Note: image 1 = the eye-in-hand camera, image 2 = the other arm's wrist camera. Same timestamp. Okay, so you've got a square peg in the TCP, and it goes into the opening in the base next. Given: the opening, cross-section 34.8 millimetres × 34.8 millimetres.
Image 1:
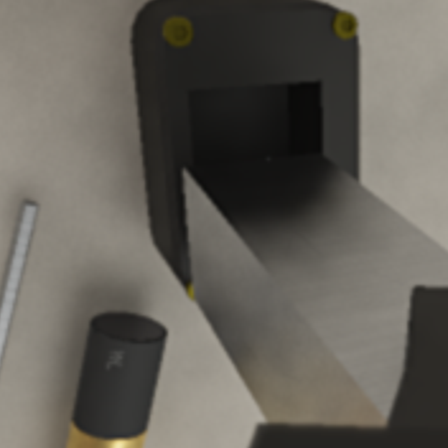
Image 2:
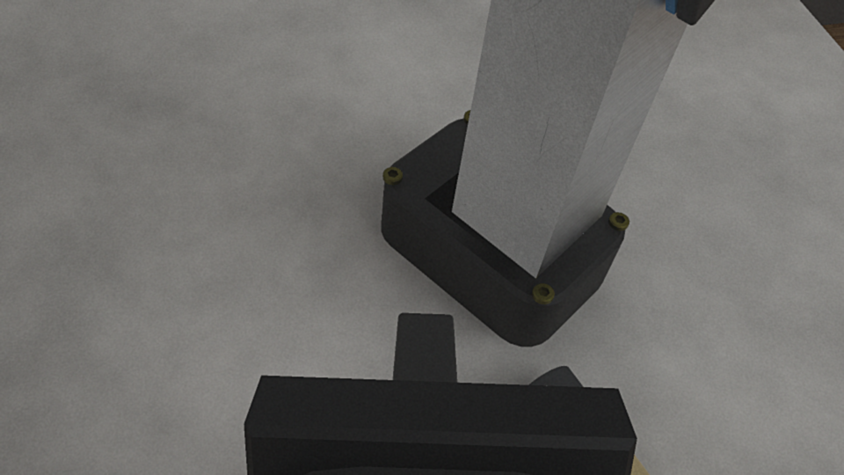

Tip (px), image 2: [527, 213]
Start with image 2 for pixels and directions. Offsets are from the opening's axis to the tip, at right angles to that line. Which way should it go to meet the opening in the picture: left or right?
Left
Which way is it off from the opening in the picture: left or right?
Right
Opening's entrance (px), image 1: [260, 152]
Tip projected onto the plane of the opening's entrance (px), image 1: [242, 211]
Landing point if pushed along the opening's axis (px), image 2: [520, 235]
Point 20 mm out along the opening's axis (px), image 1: [288, 174]
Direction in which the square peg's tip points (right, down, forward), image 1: [-0.47, -0.38, 0.80]
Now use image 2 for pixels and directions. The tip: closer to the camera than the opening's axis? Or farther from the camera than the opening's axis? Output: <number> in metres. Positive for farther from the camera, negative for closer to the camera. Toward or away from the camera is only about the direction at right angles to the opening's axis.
-0.0119
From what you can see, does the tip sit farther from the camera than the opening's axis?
No
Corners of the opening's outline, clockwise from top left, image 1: [187, 90], [322, 80], [324, 207], [198, 225]
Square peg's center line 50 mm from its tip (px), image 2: [563, 101]
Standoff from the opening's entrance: 0.0117 m
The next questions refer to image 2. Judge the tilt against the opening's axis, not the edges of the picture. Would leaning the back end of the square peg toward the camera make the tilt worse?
Yes
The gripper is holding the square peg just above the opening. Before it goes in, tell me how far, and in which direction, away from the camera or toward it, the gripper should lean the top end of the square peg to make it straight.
2 degrees, away from the camera
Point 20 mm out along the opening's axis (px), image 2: [506, 161]
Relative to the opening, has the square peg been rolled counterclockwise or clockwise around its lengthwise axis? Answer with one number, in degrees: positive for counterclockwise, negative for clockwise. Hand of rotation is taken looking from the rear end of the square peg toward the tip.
0
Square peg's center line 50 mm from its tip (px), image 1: [330, 309]
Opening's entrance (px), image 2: [496, 200]
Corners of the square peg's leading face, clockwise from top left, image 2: [451, 211], [520, 156], [602, 215], [535, 278]
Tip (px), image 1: [257, 225]
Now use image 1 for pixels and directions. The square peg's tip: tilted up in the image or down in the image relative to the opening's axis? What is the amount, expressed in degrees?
Up, 1 deg
